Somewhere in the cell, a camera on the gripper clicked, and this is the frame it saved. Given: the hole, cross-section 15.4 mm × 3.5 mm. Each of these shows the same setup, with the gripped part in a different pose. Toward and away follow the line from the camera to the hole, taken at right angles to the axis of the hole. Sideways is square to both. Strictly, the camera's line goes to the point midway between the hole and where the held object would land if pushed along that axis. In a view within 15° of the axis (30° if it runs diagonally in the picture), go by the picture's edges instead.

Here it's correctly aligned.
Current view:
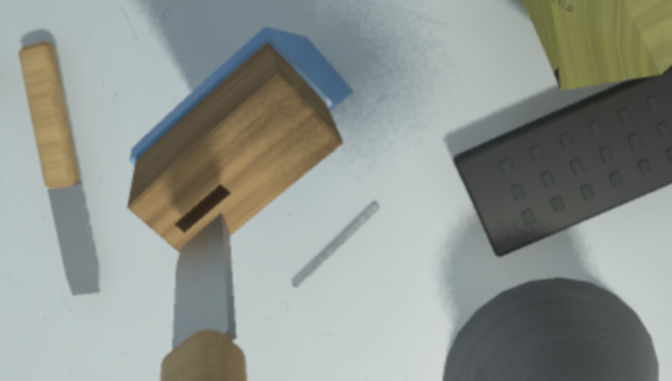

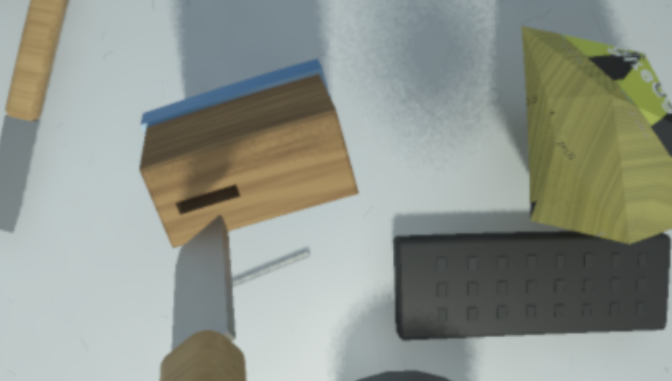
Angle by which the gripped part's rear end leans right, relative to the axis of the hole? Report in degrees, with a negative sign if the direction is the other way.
0
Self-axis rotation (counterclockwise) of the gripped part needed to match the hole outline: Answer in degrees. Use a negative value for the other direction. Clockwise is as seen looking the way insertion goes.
-25
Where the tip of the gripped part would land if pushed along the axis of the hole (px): [201, 205]

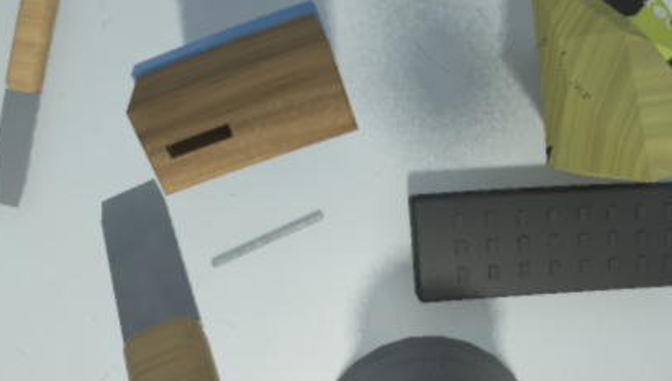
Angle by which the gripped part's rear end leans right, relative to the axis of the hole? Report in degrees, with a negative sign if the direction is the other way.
14
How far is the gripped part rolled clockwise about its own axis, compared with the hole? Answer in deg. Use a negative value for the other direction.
1
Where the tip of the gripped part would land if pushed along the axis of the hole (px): [135, 164]

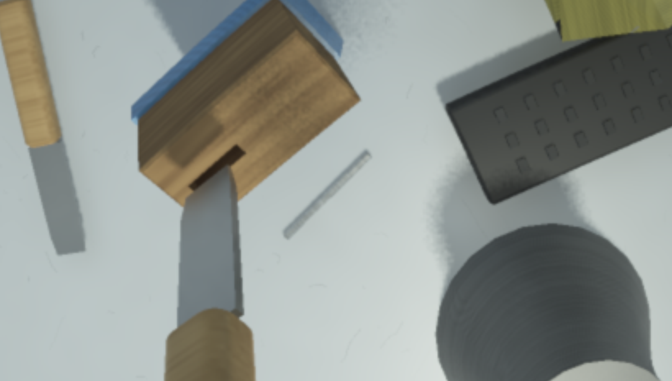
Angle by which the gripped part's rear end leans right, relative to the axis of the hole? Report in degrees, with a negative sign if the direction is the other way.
-5
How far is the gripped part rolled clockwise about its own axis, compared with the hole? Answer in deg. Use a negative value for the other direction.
0
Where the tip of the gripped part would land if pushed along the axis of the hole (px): [204, 160]

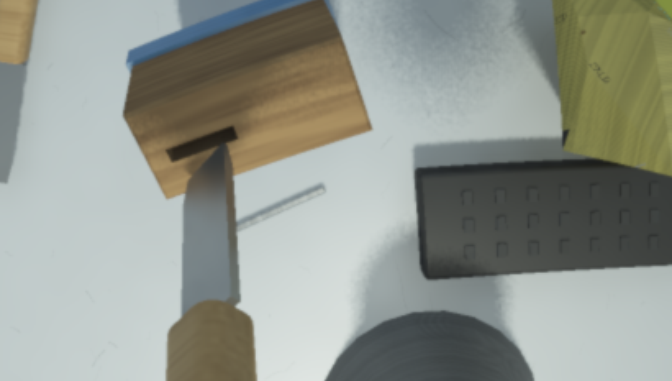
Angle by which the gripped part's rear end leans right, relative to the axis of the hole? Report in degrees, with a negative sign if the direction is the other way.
0
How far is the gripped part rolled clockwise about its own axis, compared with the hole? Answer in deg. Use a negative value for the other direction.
-31
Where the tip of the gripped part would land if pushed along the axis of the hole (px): [206, 156]

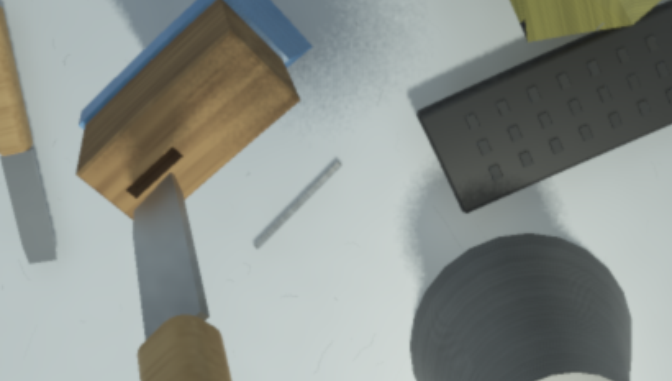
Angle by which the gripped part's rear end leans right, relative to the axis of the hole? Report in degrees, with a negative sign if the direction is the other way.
5
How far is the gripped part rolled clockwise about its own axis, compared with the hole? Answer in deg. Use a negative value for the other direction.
-5
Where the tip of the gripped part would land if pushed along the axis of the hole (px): [153, 173]

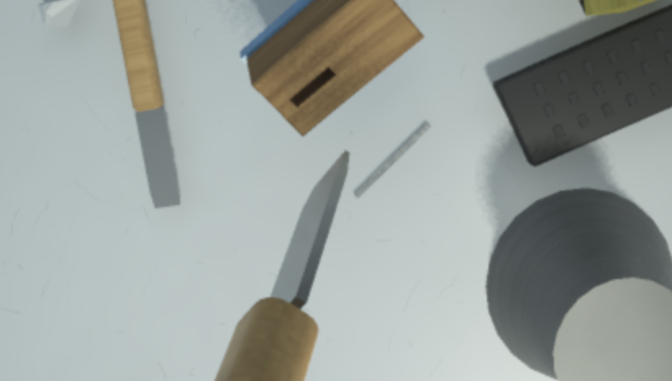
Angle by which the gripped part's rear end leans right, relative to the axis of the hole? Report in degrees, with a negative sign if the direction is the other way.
-21
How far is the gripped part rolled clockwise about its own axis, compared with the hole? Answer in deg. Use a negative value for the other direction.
-17
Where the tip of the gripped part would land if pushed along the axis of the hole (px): [294, 72]

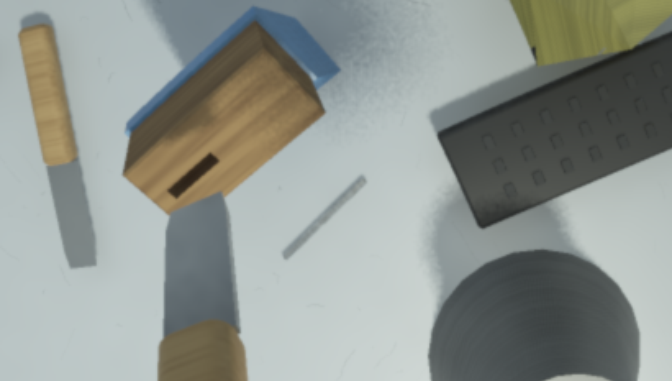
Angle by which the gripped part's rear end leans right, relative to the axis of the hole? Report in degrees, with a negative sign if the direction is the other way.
1
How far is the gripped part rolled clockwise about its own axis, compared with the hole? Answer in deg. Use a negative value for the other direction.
18
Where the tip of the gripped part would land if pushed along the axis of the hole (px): [196, 156]
